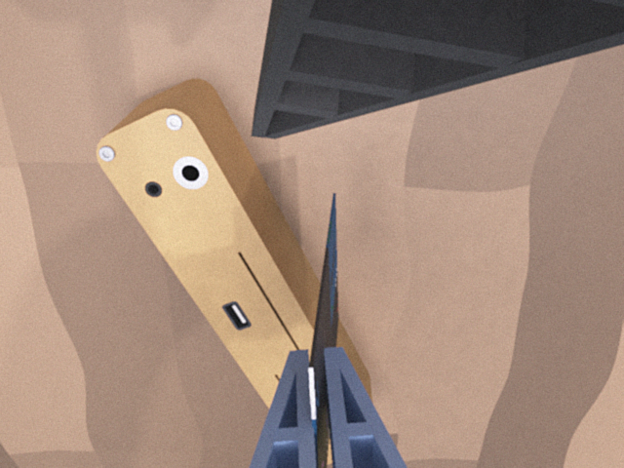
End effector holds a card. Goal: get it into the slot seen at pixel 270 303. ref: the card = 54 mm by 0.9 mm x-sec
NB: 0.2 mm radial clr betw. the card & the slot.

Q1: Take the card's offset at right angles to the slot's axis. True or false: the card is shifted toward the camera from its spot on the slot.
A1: True

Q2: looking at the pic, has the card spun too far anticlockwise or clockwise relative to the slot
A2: clockwise

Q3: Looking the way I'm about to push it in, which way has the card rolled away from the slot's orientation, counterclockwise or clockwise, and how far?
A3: Clockwise, 22°.

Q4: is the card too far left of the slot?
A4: no

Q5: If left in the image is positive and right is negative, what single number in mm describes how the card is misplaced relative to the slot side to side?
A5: -24.4 mm

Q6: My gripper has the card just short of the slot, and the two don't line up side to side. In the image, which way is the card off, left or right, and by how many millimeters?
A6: Right, 24.4 mm

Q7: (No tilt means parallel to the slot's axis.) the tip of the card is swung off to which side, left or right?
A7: right

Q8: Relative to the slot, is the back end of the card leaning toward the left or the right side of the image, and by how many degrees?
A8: Toward the left side, 4 degrees
